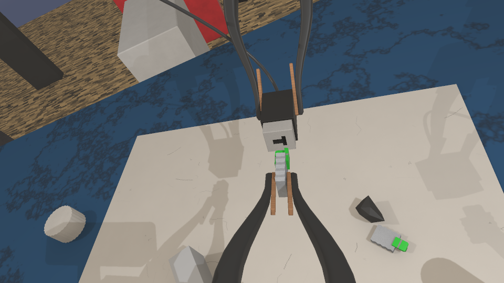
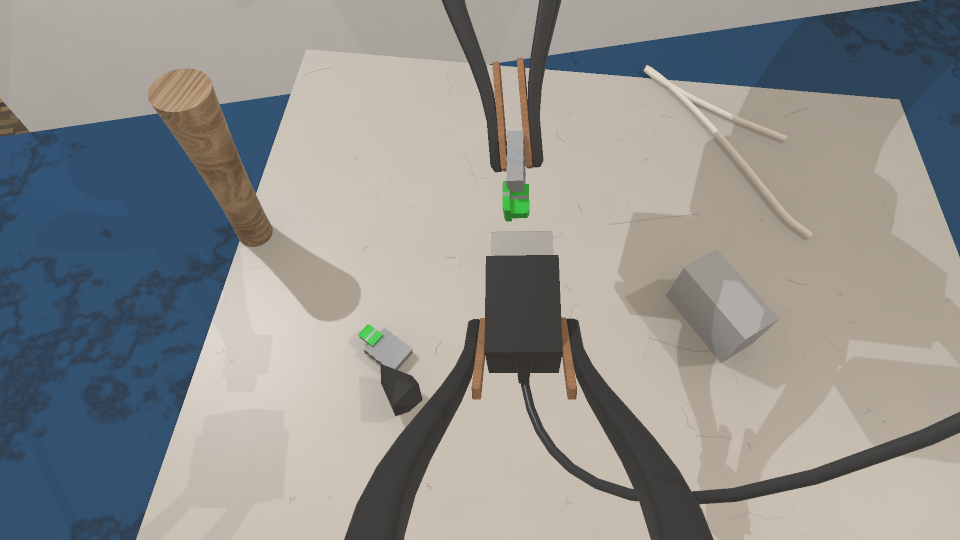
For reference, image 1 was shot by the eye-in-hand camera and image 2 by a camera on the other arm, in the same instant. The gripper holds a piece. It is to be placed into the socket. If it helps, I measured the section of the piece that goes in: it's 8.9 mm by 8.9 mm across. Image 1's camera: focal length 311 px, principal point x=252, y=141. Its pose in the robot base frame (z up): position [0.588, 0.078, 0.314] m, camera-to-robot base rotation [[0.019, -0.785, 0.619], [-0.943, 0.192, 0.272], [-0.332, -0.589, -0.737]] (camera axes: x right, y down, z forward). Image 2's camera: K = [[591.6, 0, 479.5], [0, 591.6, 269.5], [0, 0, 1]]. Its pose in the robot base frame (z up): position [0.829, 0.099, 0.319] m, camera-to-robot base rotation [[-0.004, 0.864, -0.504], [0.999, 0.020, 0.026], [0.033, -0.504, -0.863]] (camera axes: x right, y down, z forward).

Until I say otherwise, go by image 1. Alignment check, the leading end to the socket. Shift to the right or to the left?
Left
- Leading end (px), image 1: x=282, y=151
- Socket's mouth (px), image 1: x=279, y=141
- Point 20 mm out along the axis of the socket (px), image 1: x=279, y=163
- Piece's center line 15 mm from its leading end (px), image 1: x=281, y=169
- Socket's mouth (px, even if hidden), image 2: x=521, y=244
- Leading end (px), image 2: x=516, y=215
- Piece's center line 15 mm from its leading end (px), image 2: x=516, y=179
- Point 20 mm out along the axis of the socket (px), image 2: x=521, y=194
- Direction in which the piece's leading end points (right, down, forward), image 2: [-0.03, 0.91, -0.41]
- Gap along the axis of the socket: 10.8 mm
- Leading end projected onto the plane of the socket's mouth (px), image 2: x=516, y=243
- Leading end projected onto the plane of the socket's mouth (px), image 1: x=282, y=140

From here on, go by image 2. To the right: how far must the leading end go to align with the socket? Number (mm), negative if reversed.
+1.9

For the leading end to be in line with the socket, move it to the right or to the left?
Right

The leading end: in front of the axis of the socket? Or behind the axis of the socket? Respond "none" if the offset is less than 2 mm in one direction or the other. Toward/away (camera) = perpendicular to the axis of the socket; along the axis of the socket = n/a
none
